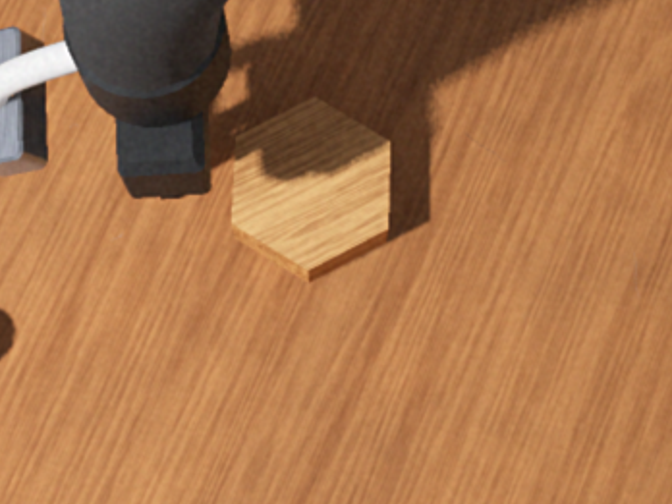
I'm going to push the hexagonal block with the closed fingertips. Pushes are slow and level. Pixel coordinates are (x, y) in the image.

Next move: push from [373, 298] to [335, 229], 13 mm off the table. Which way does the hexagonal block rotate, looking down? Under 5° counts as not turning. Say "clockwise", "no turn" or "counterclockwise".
no turn
